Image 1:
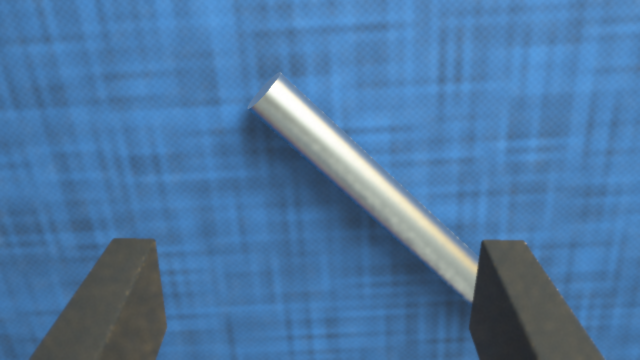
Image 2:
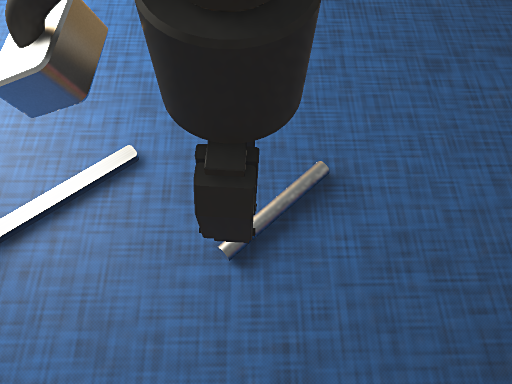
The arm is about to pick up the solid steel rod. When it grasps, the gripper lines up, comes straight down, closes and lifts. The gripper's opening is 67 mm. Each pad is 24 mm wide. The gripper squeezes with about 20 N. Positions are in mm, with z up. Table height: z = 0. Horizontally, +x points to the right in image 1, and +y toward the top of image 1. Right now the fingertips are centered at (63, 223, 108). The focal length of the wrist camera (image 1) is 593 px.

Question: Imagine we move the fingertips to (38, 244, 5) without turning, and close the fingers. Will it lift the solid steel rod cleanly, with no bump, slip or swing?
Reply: No.

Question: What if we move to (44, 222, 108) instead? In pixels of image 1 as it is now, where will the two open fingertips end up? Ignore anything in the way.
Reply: (70, 289) and (382, 290)

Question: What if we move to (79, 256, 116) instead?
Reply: (214, 161) and (590, 162)
